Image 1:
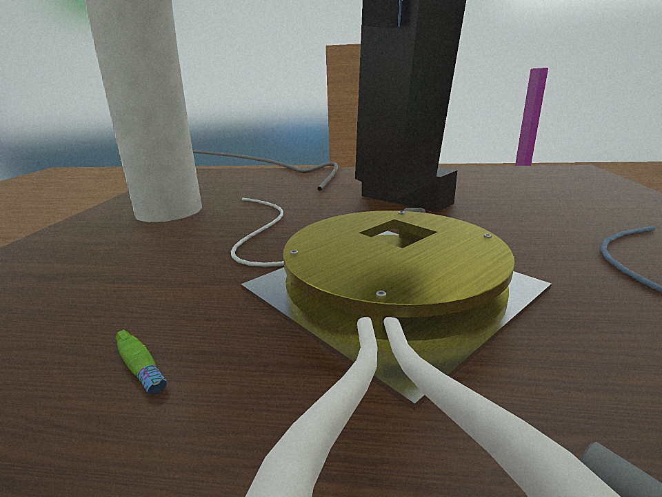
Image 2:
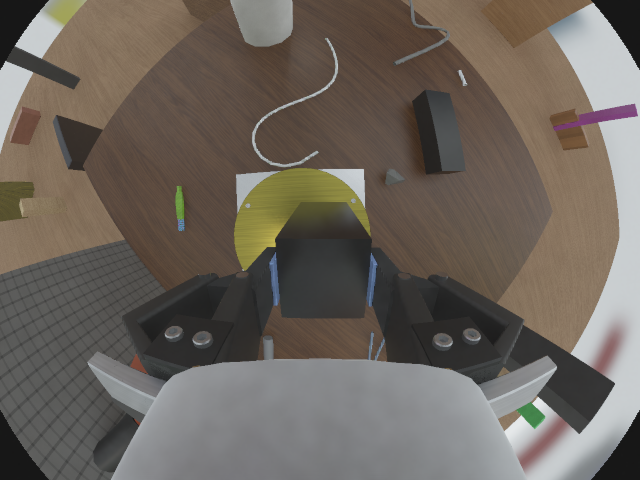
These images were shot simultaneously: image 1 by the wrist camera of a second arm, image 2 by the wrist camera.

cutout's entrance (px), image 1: (397, 232)
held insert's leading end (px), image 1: (394, 180)
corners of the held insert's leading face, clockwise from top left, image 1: (354, 178), (393, 165), (435, 181), (397, 198)
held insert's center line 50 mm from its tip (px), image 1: (402, 108)
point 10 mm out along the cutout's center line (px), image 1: (398, 219)
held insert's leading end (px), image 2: (323, 224)
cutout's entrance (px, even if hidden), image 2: (320, 225)
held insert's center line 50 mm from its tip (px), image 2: (323, 240)
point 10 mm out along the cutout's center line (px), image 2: (321, 226)
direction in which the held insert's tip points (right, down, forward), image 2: [0.02, -0.30, 0.95]
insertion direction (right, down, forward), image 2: [-0.07, -0.15, 0.99]
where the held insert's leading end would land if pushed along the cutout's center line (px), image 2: (320, 221)
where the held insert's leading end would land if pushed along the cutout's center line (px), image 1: (393, 230)
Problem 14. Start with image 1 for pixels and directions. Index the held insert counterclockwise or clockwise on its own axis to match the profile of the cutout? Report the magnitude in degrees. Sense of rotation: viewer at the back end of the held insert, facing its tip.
counterclockwise, 2°
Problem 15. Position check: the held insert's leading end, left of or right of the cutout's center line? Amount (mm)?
left, 3.7 mm
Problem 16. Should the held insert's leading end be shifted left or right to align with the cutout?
right
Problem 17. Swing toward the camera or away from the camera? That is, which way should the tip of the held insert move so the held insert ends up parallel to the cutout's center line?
toward
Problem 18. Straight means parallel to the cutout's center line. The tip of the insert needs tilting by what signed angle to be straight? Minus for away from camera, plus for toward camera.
+10°
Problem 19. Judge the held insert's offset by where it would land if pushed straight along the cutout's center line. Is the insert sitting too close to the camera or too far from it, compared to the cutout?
Too far
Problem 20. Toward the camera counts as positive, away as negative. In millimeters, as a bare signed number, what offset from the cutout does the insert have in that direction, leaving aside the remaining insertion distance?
-2.8
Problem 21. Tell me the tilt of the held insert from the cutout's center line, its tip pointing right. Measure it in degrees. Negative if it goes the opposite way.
-4
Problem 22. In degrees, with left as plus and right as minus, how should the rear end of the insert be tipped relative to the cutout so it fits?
+4°
